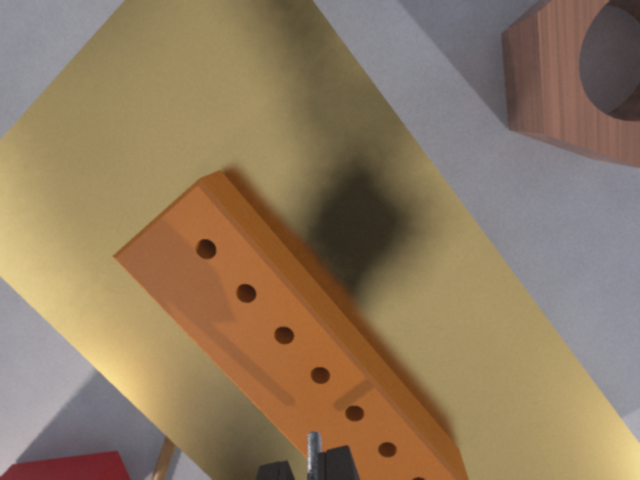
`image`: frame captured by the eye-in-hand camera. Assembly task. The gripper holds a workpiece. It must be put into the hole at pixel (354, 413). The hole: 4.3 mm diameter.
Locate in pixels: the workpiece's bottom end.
(314, 436)
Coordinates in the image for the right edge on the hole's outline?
(364, 414)
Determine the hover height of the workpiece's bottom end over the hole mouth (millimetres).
4 mm
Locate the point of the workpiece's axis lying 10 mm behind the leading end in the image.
(314, 474)
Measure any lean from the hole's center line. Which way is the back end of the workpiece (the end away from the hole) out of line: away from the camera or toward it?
Toward it
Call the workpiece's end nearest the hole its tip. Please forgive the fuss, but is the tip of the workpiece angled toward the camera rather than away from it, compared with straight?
No
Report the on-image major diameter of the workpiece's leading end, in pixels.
14 px
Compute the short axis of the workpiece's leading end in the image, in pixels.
12 px
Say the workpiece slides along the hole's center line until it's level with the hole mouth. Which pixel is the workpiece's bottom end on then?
(315, 423)
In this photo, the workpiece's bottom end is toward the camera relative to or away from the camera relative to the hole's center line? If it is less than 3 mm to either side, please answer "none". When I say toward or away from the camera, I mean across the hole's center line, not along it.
Away
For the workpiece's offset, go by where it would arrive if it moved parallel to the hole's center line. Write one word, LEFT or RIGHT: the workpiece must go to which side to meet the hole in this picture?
RIGHT
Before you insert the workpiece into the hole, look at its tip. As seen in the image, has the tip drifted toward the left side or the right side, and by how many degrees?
The left side, 6.0 degrees
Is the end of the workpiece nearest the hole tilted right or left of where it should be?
left
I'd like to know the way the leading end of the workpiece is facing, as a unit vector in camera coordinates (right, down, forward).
[-0.02, -0.26, 0.96]
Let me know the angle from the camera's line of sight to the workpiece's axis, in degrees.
40.8°
